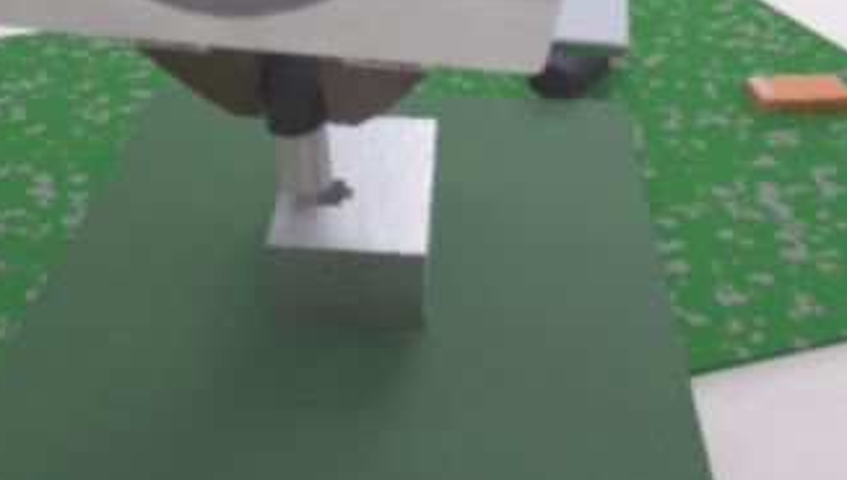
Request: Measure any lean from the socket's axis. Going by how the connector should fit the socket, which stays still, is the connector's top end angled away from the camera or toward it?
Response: The top end is angled 7.7 degrees away from the camera.
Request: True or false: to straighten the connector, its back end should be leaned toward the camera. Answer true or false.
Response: true
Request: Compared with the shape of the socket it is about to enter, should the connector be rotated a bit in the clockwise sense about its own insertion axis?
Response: No
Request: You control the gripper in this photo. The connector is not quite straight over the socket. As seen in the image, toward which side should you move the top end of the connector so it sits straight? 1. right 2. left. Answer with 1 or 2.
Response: 1
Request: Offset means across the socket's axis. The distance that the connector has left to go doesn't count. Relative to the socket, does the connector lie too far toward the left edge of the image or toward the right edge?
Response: It lies too far toward the left edge.
